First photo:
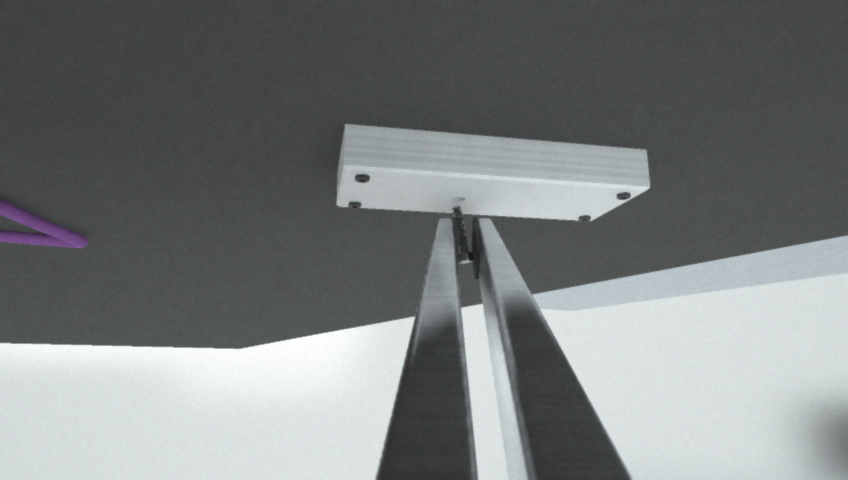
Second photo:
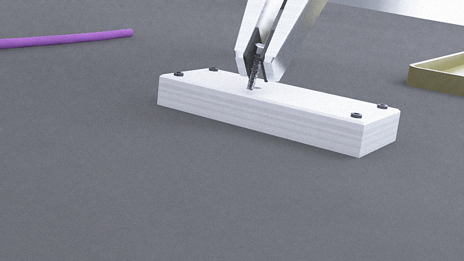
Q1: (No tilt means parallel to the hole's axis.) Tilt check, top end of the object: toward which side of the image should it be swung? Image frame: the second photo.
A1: Left

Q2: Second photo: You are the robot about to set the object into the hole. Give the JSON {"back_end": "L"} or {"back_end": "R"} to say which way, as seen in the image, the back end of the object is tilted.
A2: {"back_end": "R"}

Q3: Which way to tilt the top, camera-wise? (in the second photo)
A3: Away from the camera.

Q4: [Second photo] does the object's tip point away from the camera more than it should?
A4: yes

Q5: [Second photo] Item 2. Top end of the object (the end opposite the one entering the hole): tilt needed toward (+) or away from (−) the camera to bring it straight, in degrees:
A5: -8°

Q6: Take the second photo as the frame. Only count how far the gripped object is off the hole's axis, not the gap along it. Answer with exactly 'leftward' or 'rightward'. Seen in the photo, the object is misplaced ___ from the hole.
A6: leftward

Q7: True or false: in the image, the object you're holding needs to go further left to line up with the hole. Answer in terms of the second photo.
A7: False

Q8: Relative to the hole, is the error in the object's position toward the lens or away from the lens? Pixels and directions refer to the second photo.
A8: Toward the lens

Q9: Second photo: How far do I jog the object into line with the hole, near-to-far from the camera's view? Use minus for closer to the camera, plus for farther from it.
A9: +7 mm
